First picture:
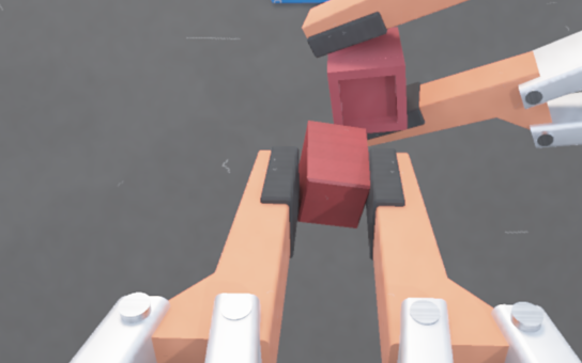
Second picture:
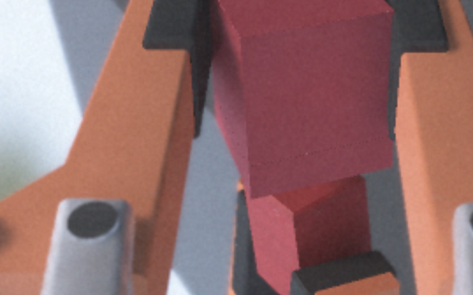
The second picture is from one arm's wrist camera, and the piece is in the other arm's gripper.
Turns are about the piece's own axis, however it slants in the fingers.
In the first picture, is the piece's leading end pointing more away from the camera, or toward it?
Away
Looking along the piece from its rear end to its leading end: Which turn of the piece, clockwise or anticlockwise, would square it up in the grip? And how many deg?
Anticlockwise, 10 degrees
